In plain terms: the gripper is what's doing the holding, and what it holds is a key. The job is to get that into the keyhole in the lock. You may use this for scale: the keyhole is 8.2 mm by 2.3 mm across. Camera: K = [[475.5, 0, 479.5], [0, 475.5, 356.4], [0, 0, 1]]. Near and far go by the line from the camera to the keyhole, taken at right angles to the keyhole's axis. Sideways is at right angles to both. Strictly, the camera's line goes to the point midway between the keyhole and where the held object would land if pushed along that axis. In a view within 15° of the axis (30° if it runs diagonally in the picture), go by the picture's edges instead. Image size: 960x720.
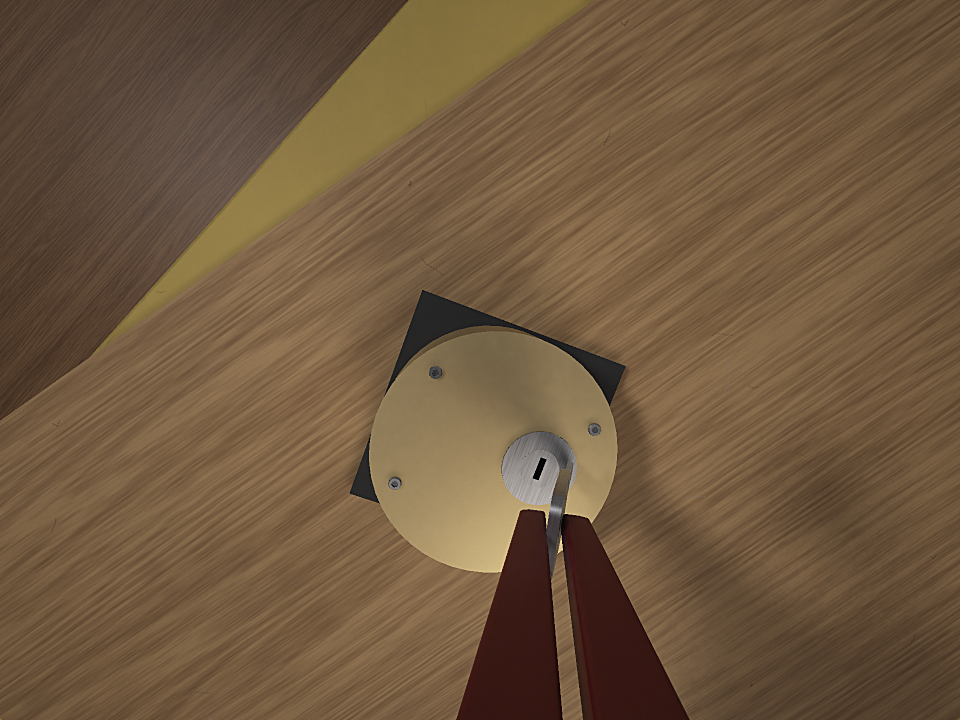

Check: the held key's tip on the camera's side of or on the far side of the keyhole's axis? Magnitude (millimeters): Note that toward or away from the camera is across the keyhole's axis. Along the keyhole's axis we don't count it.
5.9 mm to the far side
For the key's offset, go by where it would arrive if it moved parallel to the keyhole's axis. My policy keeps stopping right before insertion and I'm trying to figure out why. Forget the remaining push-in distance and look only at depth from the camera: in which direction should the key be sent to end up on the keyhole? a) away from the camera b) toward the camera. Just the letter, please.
b
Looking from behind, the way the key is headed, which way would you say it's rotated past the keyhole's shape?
Counterclockwise.
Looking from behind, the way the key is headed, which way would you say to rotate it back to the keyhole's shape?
Clockwise.
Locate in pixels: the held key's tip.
[569, 469]
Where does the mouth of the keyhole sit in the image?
[539, 468]
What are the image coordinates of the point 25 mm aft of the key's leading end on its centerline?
[562, 498]
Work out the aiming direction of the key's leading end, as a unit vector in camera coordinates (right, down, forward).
[0.27, -0.12, 0.95]
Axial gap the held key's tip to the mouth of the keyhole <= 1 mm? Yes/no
yes
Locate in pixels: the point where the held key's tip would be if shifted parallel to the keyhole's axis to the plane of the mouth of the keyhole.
[569, 469]
